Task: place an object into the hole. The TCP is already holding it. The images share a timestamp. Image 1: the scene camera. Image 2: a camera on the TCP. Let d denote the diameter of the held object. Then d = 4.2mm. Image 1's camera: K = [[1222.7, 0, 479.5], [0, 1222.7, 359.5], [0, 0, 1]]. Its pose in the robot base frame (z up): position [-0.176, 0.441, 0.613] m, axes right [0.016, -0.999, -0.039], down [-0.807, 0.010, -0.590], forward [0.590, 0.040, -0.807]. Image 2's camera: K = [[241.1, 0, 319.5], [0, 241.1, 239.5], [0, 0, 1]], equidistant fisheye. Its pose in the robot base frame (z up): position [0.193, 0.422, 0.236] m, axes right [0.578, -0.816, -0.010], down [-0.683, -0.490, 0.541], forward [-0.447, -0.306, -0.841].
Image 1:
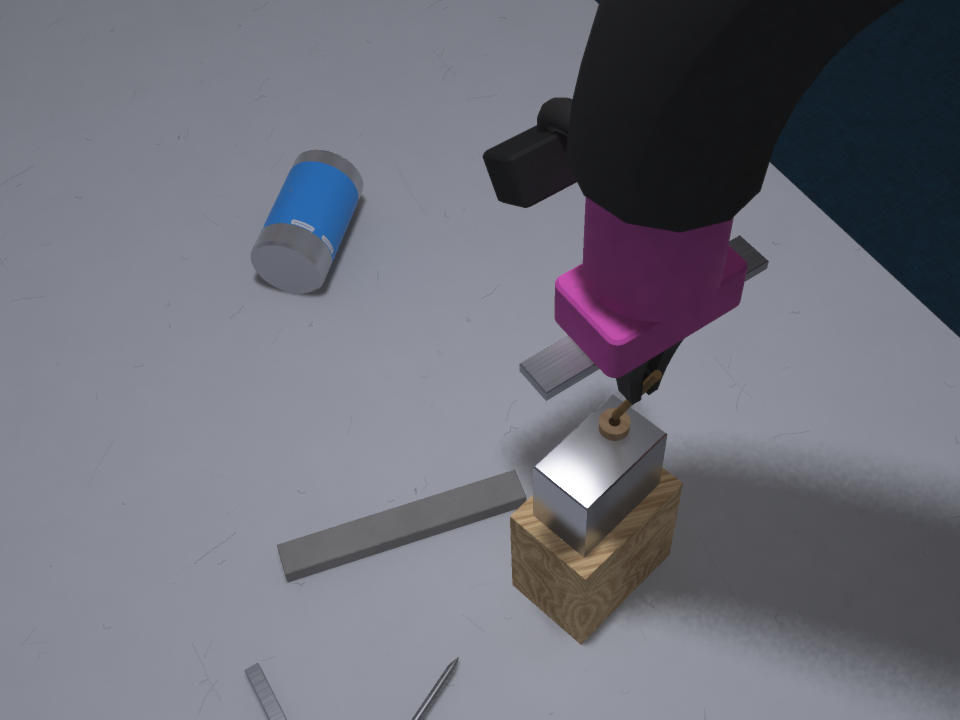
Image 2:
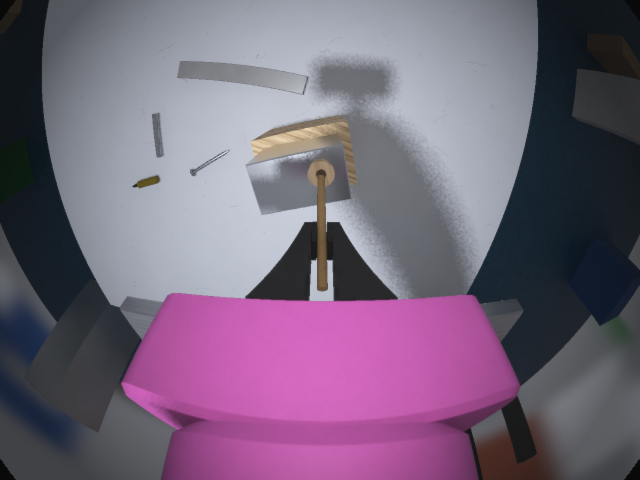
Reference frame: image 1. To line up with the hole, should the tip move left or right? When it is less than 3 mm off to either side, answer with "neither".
neither
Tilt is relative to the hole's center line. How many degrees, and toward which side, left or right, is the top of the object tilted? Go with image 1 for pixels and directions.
15 degrees, right
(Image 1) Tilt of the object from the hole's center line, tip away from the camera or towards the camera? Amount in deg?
15 degrees away
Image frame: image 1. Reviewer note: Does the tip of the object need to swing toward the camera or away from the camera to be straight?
The tip needs to swing 15° toward the camera.
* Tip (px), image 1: (615, 415)
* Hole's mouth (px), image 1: (614, 421)
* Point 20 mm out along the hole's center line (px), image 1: (616, 398)
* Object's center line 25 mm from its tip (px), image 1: (630, 400)
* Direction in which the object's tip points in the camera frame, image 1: [-0.18, 0.32, 0.93]
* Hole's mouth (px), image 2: (321, 174)
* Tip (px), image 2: (321, 177)
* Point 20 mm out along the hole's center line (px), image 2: (320, 186)
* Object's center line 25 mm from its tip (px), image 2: (321, 210)
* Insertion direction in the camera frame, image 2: [0.01, -0.54, 0.84]
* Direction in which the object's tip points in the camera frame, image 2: [-0.01, -0.81, 0.59]
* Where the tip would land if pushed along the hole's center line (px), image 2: (321, 174)
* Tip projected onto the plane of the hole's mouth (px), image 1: (614, 421)
